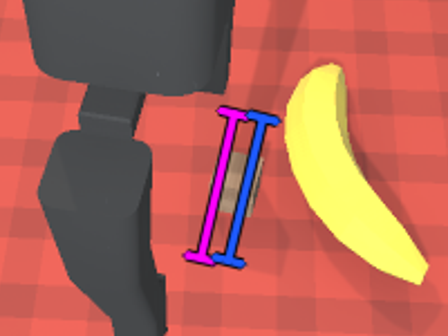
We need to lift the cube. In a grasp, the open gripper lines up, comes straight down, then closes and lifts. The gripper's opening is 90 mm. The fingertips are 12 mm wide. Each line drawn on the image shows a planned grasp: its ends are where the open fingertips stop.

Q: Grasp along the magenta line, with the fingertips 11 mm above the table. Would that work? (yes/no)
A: yes
